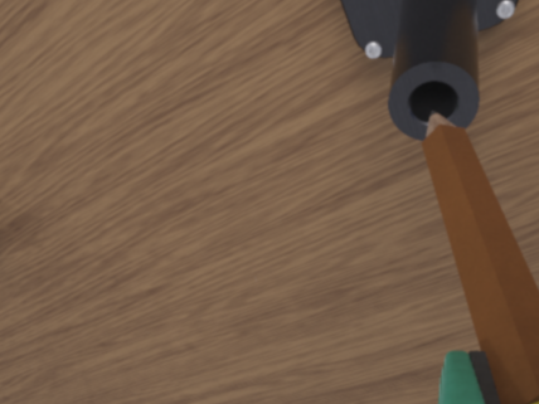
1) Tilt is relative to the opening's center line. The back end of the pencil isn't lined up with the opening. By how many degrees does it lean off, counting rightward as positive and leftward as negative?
+8°
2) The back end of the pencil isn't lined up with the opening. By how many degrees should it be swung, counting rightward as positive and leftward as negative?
-8°
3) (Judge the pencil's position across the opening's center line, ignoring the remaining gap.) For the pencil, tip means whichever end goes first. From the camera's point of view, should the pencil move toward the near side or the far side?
Toward the far side.
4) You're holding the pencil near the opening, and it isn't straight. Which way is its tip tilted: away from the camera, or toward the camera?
away
